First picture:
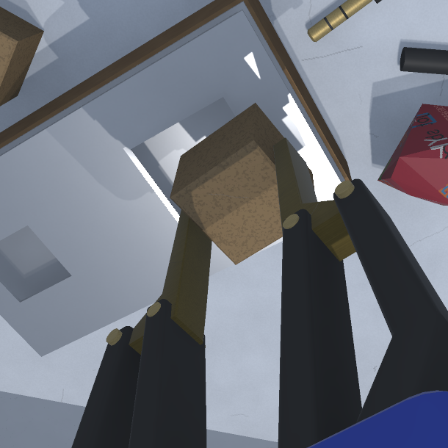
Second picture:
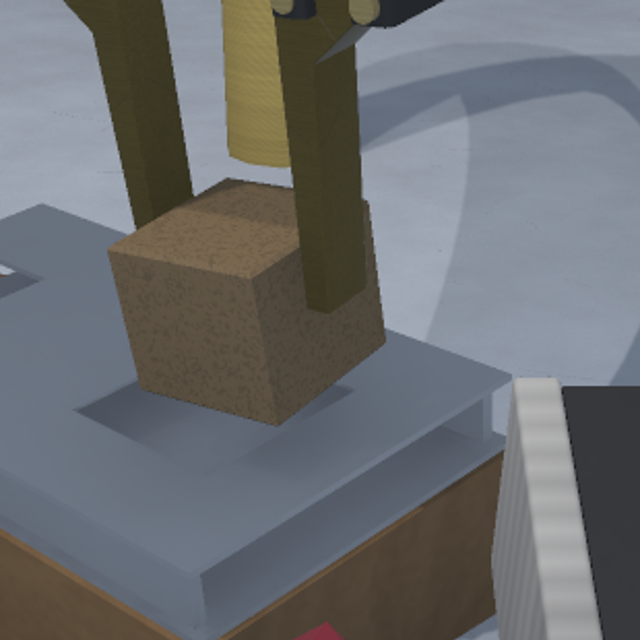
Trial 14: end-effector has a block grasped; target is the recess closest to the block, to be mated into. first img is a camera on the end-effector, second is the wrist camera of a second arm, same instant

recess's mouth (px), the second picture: (213, 396)
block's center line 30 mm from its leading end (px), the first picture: (244, 207)
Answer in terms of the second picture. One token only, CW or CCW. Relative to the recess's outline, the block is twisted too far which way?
CCW
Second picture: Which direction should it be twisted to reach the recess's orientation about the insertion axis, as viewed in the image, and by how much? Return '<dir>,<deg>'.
clockwise,7
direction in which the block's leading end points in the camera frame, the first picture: [0.03, -0.53, 0.85]
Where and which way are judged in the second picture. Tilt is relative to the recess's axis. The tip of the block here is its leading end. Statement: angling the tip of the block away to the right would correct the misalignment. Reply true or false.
false
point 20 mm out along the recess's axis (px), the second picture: (201, 308)
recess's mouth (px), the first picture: (205, 168)
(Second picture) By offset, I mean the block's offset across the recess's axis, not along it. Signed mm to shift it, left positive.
10.8 mm
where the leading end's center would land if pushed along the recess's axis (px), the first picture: (247, 148)
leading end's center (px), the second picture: (264, 369)
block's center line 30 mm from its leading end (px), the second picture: (237, 222)
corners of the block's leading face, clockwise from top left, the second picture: (147, 391), (252, 318), (380, 347), (278, 426)
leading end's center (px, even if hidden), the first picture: (246, 162)
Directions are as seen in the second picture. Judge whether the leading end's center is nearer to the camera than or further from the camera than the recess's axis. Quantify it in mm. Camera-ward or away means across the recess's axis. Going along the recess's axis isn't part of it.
nearer, 14.8 mm
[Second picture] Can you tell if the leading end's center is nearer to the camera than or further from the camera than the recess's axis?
nearer
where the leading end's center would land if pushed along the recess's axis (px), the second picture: (270, 426)
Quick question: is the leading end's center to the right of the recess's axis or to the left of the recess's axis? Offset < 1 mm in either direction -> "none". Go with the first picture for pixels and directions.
right
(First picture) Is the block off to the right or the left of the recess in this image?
The right
